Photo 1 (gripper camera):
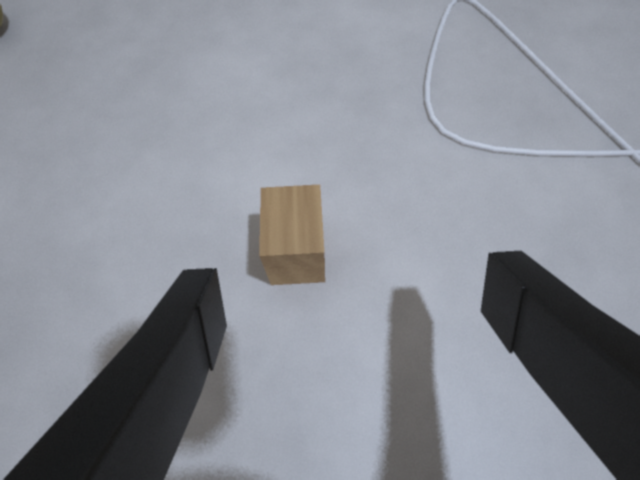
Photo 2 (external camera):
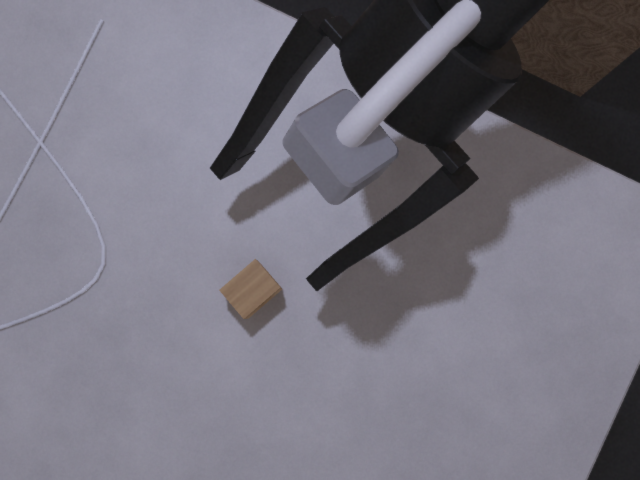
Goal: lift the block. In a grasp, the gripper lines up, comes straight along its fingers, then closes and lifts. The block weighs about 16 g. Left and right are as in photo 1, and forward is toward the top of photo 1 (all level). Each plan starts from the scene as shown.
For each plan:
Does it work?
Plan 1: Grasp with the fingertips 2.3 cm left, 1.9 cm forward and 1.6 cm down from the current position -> No
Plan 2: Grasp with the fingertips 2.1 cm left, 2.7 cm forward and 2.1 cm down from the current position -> Yes
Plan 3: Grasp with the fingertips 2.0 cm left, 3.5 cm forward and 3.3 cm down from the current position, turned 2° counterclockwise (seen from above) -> Yes
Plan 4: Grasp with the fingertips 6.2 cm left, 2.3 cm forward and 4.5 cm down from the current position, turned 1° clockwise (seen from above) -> No
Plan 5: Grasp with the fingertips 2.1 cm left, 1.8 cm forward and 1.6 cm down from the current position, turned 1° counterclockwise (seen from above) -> No
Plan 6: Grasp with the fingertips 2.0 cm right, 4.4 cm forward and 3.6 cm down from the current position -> No
